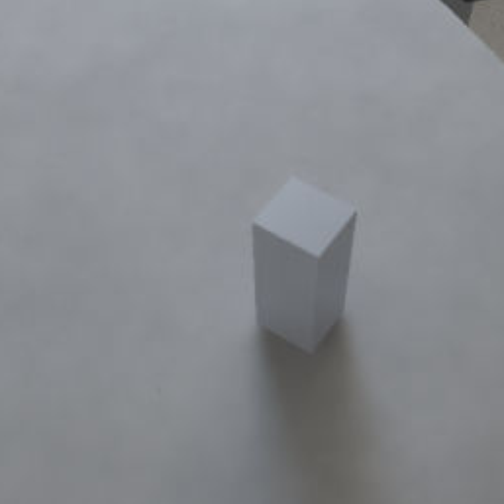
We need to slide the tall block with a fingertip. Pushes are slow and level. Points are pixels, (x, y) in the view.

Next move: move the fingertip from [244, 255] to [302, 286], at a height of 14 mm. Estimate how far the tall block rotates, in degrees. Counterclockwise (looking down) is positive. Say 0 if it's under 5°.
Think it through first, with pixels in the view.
In the view, it goes mostly right.
The center of mass is at [302, 270]. Projected to the push's height, it's at [300, 299].
The push's line passes above the center of mass.
Pushing right, above the center of mass, turns it clockwise.
Answer: -40
